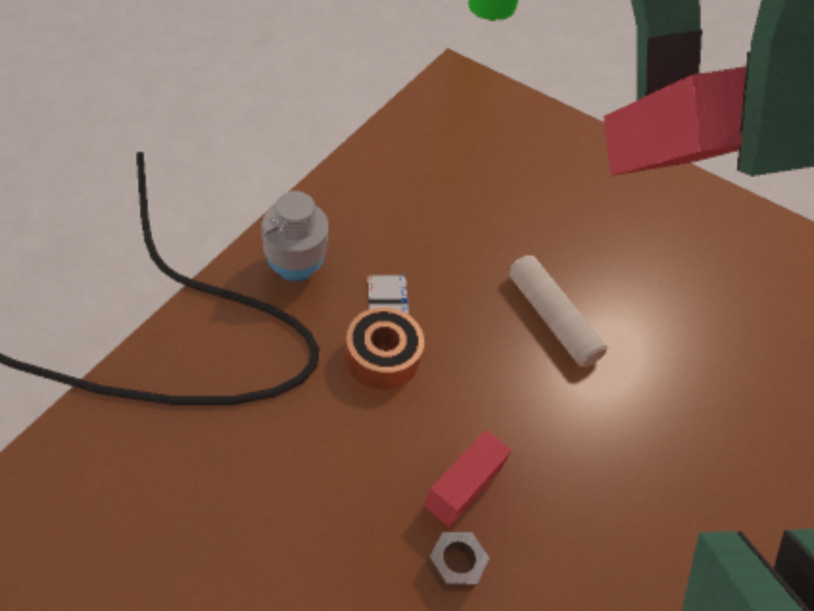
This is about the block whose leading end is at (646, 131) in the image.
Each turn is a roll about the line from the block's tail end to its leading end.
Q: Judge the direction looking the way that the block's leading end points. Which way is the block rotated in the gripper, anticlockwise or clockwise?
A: Clockwise
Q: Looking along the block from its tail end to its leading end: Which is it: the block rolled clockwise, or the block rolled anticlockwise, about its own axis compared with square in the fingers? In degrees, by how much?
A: Clockwise, 19°
